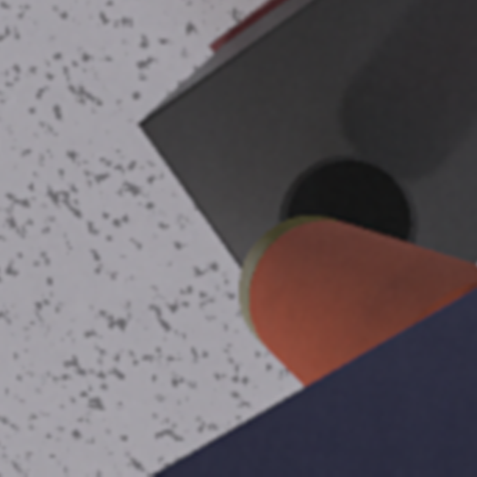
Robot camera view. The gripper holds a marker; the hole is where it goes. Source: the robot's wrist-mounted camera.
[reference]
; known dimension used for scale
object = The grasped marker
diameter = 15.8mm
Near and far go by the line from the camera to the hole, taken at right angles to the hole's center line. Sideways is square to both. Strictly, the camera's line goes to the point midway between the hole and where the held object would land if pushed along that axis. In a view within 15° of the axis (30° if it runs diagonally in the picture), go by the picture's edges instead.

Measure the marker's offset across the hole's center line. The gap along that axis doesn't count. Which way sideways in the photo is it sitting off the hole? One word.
left
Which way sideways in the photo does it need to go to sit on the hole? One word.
right
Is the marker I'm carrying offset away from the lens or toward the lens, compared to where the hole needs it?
It's offset away from the lens.
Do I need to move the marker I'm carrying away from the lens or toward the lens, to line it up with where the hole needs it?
I need to move it toward the lens.
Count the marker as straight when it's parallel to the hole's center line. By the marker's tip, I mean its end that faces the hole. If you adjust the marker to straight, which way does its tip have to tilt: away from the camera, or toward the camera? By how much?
Toward the camera, 18 degrees
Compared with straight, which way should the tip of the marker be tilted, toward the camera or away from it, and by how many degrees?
Toward the camera, 18°
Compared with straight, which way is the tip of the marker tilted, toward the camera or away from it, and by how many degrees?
Away from the camera, 18°
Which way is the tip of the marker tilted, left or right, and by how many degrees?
Left, 9 degrees
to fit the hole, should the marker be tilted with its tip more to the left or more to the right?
right
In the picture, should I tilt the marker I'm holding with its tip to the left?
No
